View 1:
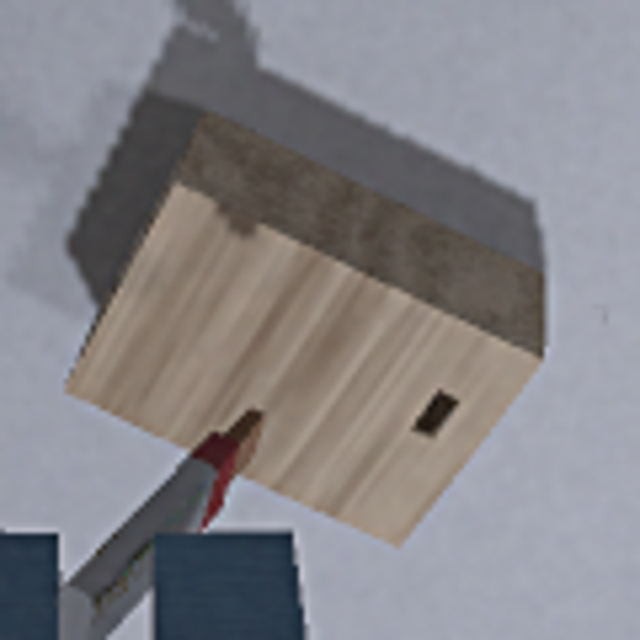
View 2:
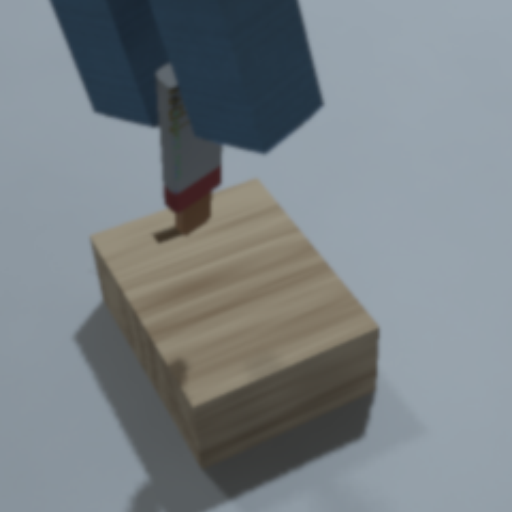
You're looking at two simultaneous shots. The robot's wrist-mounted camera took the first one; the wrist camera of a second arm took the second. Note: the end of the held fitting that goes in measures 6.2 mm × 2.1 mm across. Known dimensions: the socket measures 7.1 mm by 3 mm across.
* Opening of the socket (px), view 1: (435, 415)
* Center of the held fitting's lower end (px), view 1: (255, 427)
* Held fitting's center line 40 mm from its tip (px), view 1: (84, 613)
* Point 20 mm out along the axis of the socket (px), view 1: (420, 521)
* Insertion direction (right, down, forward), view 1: [0.24, -0.42, 0.87]
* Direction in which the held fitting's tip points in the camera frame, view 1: [0.47, -0.23, 0.85]
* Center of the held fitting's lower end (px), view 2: (193, 226)
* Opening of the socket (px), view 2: (171, 232)
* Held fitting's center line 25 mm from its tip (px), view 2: (192, 141)
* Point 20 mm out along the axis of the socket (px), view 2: (161, 155)
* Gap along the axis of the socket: 21.4 mm
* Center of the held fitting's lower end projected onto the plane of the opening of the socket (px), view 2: (203, 311)
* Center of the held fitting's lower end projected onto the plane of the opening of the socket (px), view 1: (285, 318)
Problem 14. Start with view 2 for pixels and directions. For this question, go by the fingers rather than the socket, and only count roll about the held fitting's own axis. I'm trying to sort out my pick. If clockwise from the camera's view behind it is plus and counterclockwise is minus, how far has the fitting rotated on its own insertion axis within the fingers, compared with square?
12°
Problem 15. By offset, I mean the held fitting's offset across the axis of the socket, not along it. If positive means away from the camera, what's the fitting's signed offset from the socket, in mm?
-23.2 mm
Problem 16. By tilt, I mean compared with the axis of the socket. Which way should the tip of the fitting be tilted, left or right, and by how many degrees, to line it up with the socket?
Right, 3 degrees
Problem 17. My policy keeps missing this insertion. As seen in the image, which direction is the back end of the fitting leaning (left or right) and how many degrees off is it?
Right, 3 degrees
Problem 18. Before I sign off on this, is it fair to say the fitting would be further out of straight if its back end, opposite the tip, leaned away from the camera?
No
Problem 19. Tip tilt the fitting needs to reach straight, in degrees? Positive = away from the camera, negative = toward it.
-17°
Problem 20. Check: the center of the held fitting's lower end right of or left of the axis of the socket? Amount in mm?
Right, 4.2 mm
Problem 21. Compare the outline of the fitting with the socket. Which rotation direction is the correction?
Clockwise
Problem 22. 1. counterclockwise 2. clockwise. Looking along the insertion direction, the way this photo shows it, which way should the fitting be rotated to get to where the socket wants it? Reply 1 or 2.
2
